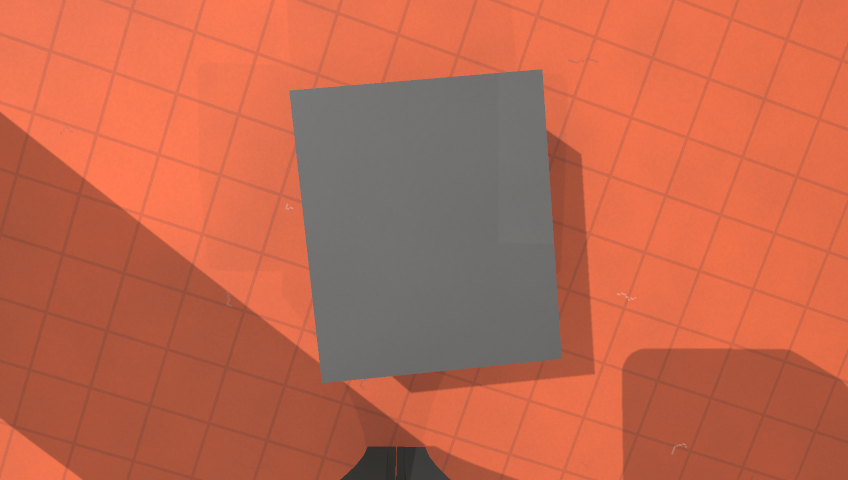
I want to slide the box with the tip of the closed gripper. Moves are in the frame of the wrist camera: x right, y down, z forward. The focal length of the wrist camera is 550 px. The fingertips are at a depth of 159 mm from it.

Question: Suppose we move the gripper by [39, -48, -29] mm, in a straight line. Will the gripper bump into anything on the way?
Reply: Yes.
